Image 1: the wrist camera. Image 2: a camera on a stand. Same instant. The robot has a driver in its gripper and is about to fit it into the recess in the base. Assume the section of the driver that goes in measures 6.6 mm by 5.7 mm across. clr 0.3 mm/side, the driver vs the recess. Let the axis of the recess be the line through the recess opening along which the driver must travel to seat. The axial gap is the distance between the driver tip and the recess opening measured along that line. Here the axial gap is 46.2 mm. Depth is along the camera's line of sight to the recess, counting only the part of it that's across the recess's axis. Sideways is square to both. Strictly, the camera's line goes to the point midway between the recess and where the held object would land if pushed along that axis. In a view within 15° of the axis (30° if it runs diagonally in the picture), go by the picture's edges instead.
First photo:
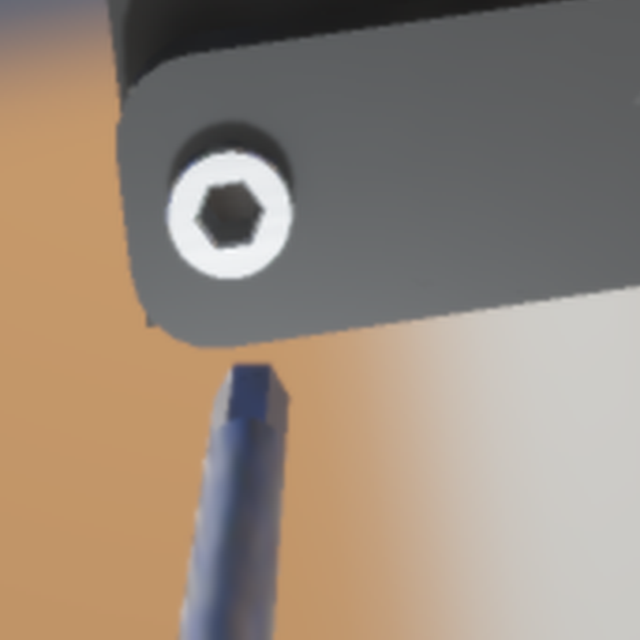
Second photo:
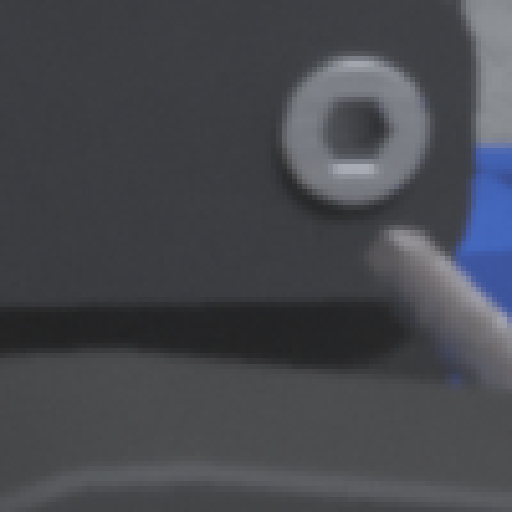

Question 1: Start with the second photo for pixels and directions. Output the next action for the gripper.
Tilt the driver's back end 4 degrees left and 3 degrees farther from the camera, pivoting on its tip. Twist it 8 degrees counterclockwise, as seen from its back end. Shift the driver 3 mm right and 3 mm farther from the camera. Then slide it straight in.
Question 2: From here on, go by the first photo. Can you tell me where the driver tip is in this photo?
(252, 394)
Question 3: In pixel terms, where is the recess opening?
(230, 214)
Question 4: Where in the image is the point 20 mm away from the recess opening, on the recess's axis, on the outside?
(220, 279)
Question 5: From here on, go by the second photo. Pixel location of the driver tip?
(396, 260)
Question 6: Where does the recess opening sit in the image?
(356, 134)
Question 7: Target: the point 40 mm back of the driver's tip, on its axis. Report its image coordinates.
(495, 363)
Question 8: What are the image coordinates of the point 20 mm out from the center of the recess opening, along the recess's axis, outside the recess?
(391, 189)
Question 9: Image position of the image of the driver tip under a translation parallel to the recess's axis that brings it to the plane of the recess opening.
(315, 126)
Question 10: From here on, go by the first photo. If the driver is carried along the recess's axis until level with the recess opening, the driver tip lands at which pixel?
(266, 217)
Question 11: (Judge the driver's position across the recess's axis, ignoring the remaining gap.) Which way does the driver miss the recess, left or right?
right
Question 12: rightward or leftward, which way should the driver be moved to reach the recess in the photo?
leftward
